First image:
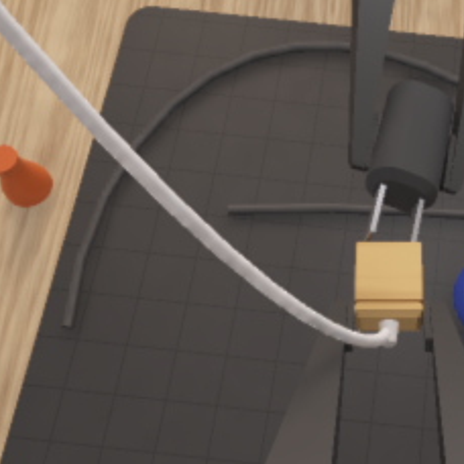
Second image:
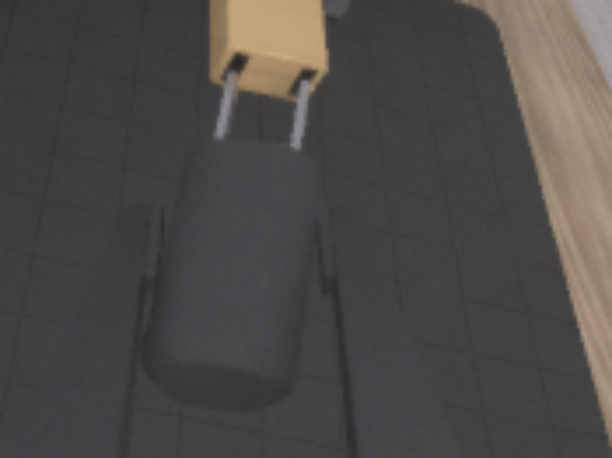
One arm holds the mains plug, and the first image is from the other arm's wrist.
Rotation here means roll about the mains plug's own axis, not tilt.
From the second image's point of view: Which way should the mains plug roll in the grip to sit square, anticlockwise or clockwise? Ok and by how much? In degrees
Anticlockwise, 0.1°
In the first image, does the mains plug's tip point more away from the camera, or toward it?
Toward
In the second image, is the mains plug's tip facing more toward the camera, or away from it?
Away
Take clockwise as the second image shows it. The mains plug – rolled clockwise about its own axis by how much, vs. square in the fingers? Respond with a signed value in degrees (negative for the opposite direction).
0.1
